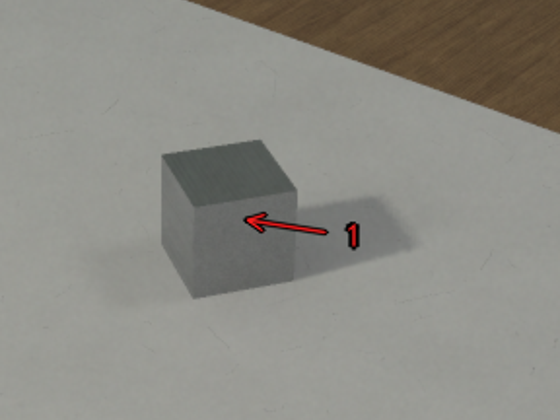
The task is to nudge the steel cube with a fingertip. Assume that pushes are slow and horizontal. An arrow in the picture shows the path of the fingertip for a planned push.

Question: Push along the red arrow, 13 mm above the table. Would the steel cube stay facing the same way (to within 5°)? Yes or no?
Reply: No

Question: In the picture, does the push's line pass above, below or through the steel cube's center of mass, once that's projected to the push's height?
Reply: Above it

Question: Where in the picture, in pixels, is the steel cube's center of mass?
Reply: [227, 218]

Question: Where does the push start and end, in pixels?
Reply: From [325, 232] to [247, 220]
